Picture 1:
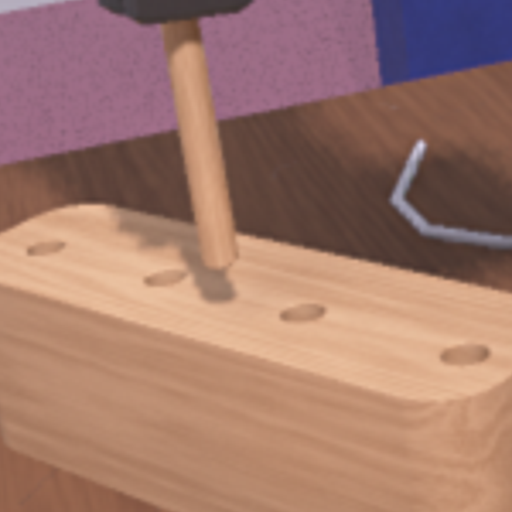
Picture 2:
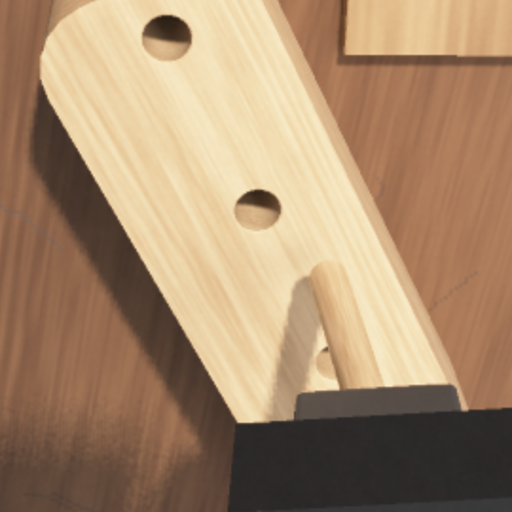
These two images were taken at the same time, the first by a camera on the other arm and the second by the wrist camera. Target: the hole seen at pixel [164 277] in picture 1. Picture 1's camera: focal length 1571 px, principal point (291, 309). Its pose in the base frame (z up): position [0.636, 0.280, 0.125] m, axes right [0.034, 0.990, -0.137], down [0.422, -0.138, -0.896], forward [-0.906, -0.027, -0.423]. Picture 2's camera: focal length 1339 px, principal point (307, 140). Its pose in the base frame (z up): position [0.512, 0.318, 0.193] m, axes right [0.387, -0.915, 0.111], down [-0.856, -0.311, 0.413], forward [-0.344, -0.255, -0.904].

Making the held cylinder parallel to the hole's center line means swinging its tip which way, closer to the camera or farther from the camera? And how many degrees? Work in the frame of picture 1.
3° closer

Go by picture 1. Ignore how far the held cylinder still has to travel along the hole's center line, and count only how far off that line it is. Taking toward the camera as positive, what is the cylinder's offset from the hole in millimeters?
17.8 mm
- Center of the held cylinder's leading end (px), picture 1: (221, 261)
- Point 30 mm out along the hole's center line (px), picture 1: (128, 86)
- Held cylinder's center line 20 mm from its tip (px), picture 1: (197, 126)
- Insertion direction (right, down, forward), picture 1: [0.14, 0.90, 0.42]
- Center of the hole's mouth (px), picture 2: (337, 362)
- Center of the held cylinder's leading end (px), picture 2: (327, 276)
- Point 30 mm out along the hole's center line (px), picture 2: (369, 498)
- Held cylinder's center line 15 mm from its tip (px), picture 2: (345, 333)
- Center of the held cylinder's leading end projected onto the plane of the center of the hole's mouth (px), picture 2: (320, 245)
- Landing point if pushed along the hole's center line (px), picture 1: (230, 316)
